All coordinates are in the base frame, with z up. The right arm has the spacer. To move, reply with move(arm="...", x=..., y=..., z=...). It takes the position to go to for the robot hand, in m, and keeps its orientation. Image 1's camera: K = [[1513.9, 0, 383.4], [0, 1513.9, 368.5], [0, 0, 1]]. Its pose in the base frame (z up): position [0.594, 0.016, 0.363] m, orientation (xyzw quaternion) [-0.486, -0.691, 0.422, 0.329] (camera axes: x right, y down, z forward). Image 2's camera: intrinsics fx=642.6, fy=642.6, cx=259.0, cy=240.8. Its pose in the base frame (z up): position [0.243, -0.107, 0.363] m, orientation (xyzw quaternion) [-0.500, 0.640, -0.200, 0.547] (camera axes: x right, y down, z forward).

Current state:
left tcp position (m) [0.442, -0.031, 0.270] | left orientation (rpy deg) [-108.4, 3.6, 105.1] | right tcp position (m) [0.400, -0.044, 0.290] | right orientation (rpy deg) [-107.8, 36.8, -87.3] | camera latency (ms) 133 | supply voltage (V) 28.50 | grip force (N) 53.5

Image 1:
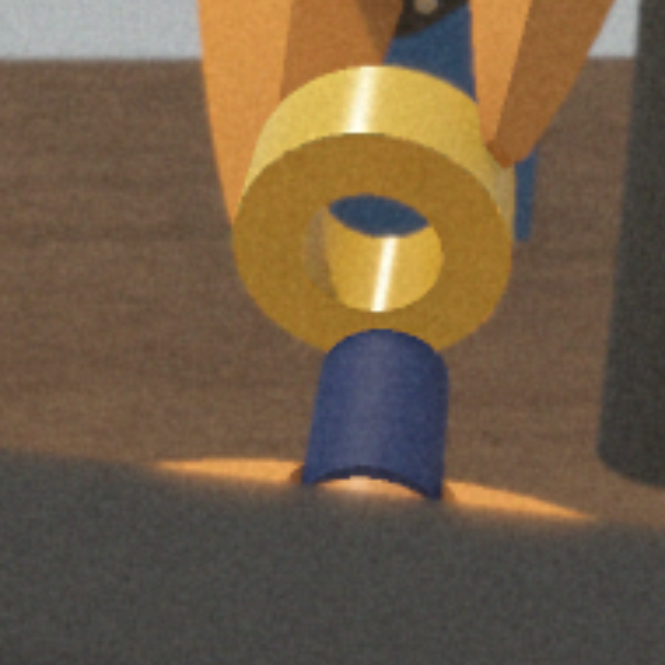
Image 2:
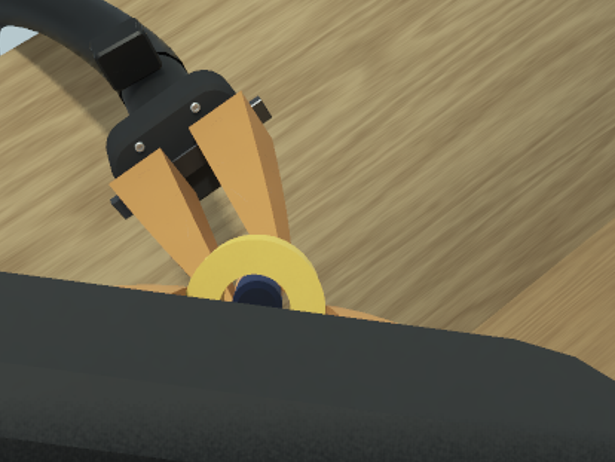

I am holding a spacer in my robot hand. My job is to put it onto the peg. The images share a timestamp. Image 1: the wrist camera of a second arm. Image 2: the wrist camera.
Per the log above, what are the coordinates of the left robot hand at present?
[0.442, -0.031, 0.270]
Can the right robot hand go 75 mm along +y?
move(arm="right", x=0.400, y=0.031, z=0.290)
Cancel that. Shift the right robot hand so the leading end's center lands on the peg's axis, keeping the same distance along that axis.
move(arm="right", x=0.398, y=-0.041, z=0.285)
